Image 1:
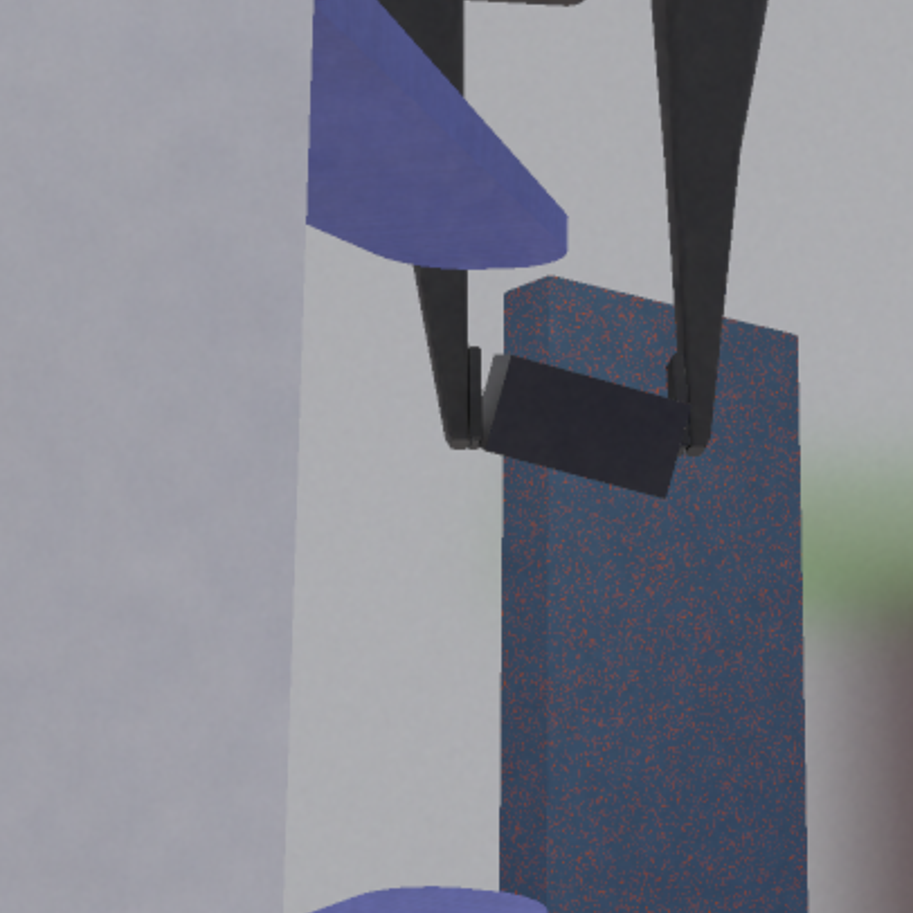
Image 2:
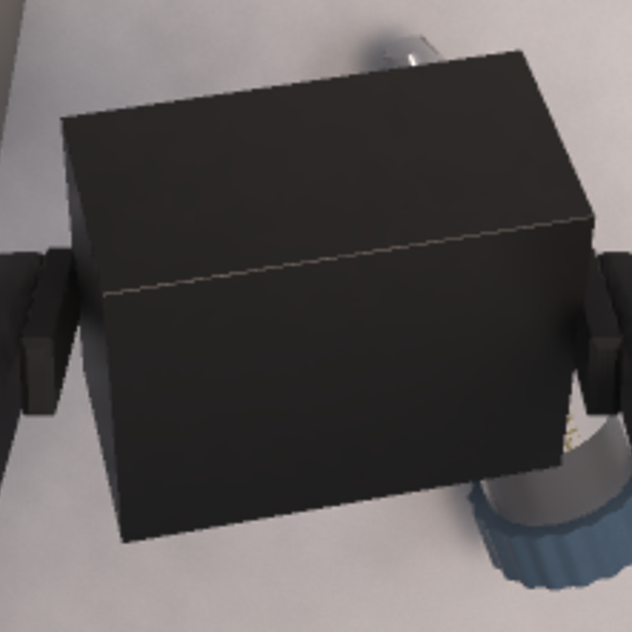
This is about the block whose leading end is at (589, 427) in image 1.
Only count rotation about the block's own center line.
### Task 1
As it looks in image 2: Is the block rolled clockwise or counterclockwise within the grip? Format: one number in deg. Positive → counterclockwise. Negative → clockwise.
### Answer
13
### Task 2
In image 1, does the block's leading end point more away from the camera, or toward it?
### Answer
Toward
